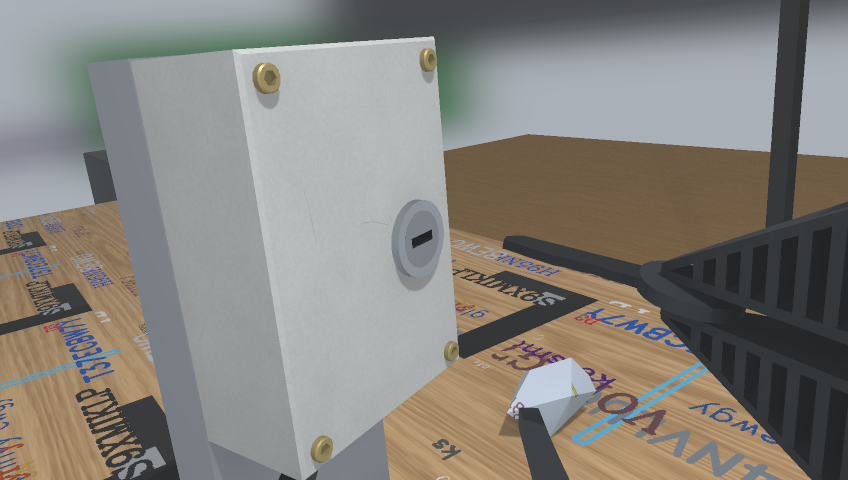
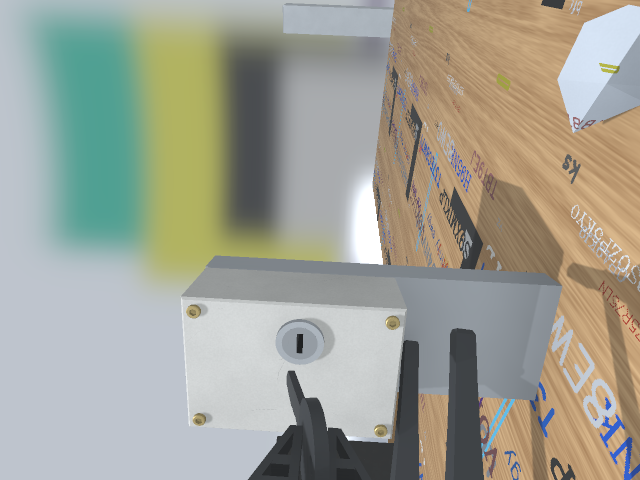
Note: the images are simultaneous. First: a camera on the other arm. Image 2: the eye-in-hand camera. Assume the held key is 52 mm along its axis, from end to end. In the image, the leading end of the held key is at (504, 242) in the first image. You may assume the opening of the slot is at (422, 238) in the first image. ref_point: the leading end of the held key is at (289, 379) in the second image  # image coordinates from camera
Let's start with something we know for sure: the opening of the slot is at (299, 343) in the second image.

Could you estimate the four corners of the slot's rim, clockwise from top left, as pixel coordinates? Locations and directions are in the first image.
(411, 238), (431, 229), (432, 238), (412, 248)

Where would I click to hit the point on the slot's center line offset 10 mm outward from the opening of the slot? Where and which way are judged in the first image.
(455, 242)

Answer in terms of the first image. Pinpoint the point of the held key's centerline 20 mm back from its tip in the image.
(591, 264)

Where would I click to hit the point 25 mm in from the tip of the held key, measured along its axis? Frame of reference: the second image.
(301, 414)

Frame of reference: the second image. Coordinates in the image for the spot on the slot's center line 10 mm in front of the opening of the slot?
(297, 358)

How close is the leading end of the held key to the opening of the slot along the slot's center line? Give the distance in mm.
23 mm

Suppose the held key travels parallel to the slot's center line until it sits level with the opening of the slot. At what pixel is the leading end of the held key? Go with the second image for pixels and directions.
(295, 342)

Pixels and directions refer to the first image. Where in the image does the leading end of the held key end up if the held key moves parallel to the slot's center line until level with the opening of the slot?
(422, 232)

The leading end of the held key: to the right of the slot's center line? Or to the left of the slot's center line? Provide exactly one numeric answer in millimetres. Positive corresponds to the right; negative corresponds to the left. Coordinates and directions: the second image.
-2

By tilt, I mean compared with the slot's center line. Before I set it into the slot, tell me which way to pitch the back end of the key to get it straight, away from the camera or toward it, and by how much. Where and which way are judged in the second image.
Away from the camera by 16°

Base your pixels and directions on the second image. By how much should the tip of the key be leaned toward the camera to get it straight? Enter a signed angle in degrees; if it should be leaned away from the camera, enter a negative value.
16°

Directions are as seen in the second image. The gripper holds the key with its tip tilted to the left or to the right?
The tip is tilted to the left.

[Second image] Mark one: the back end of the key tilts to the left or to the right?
right

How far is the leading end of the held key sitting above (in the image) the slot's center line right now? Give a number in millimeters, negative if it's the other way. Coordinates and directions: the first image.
+2

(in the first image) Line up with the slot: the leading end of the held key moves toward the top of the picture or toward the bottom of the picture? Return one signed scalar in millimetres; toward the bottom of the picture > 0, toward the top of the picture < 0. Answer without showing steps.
+2
